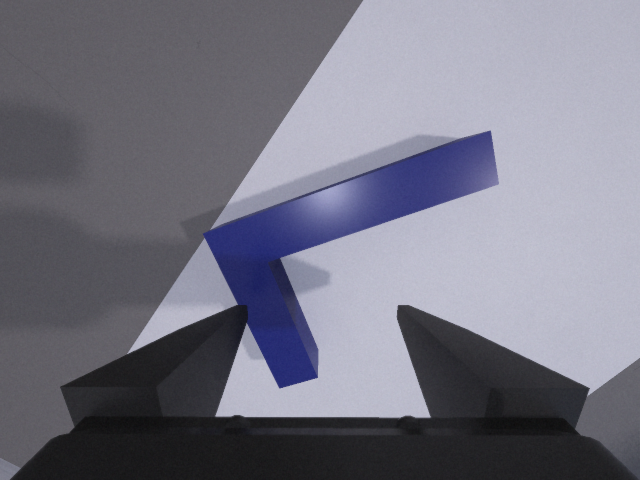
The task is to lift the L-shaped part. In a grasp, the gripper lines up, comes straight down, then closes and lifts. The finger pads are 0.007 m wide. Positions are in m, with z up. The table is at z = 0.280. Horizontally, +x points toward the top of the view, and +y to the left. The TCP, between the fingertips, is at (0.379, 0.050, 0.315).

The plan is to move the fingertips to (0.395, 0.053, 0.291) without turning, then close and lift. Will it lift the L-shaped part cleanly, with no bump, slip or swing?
No
